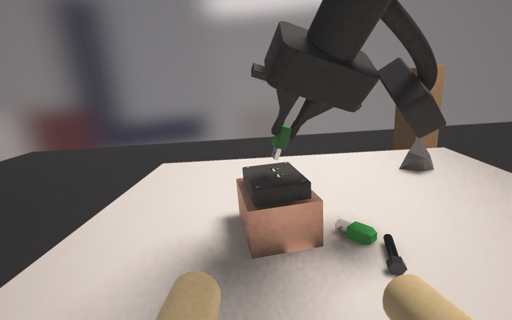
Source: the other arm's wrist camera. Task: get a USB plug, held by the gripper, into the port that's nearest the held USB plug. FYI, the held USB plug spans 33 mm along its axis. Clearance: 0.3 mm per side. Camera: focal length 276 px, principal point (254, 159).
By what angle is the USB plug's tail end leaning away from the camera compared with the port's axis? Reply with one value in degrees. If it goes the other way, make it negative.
3
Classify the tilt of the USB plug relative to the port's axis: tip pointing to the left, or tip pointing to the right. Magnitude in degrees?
21° left
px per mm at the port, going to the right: 1.0
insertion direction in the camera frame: [0.07, 0.96, 0.27]
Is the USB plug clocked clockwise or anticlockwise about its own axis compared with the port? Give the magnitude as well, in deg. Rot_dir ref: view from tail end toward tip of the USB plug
Hard to tell from this view: somewhere between 20° clockwise and 19° anticlockwise. I'd look again from closer, or from another side.
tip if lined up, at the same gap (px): (276, 158)
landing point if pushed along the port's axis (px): (275, 175)
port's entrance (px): (277, 175)
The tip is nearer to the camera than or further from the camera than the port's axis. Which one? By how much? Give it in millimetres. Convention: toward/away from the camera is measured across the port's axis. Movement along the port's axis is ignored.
Unclear from this view: somewhere between 11.0 mm nearer and 3.0 mm further. I'd look again from closer, or from another side.
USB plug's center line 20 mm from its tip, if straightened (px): (273, 138)
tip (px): (274, 158)
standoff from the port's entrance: 18.2 mm
